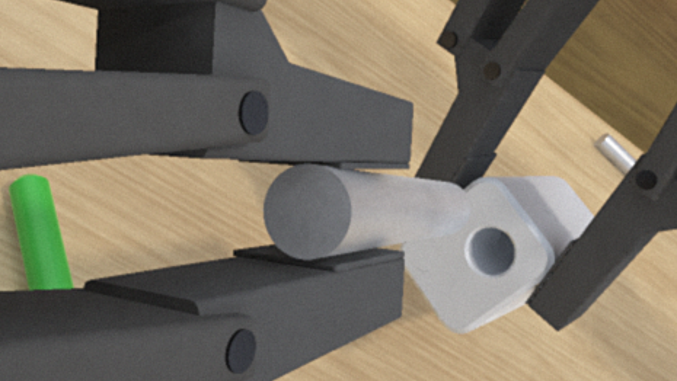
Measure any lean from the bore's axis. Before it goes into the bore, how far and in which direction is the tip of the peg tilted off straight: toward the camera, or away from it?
11° away from the camera
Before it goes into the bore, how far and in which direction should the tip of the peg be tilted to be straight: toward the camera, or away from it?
11° toward the camera
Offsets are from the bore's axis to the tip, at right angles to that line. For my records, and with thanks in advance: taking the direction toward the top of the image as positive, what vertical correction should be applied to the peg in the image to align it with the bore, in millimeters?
-12.3 mm
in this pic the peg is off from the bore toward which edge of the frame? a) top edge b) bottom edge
a
